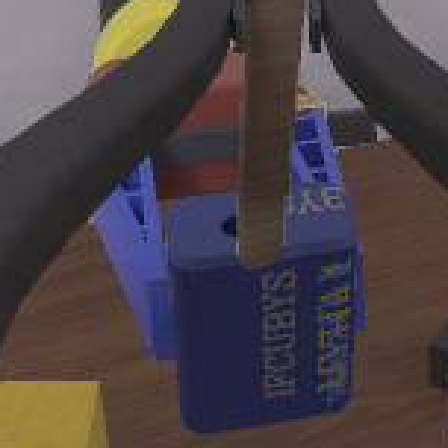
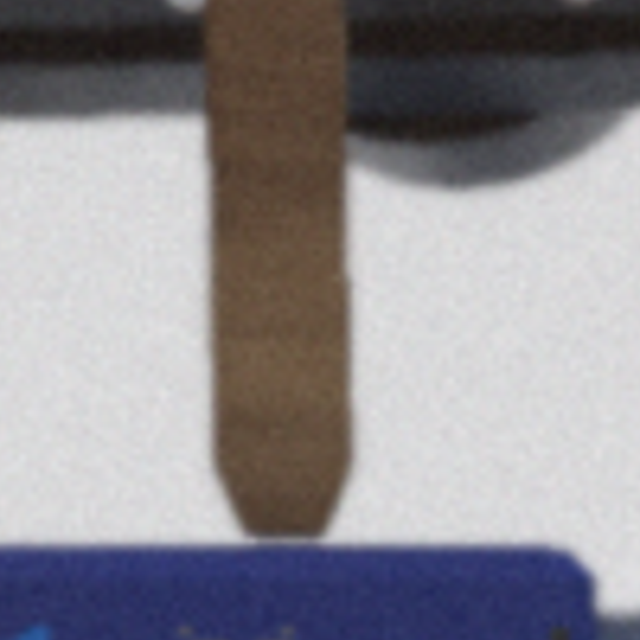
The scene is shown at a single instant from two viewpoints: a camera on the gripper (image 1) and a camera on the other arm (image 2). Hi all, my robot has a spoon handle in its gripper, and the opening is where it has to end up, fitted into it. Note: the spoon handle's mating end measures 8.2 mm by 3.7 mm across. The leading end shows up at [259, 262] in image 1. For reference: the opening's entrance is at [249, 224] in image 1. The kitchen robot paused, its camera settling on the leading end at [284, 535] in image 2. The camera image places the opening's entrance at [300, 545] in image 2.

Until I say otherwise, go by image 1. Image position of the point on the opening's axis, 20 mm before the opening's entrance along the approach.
[246, 135]
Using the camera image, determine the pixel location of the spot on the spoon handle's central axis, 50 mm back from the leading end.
[271, 62]
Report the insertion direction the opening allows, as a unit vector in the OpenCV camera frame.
[0.00, 0.87, 0.49]
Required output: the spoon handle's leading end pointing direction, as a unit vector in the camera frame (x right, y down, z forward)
[-0.06, 0.74, 0.67]
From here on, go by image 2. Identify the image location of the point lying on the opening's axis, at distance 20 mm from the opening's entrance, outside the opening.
[302, 167]
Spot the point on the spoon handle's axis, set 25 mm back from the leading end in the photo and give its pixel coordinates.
[275, 112]
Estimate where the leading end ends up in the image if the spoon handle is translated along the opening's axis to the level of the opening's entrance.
[284, 543]
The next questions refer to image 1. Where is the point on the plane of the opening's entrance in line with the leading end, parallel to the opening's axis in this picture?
[259, 264]
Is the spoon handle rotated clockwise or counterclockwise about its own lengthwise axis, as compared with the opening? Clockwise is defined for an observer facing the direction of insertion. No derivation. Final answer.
counterclockwise
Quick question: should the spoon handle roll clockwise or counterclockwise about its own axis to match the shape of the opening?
clockwise
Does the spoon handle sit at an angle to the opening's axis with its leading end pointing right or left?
left
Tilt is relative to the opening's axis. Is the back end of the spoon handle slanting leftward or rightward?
It slants rightward.
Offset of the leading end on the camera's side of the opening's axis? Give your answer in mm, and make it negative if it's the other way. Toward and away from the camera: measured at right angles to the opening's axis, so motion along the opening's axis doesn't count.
9.9
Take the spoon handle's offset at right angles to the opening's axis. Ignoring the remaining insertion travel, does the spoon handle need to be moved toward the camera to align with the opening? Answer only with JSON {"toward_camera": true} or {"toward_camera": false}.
{"toward_camera": false}
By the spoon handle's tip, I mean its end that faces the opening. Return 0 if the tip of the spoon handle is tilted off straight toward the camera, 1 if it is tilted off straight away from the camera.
1
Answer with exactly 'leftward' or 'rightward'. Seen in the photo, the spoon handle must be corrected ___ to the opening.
leftward
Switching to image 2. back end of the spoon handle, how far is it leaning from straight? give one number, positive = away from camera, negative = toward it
+13°
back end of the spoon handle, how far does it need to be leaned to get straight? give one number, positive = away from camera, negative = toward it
-13°
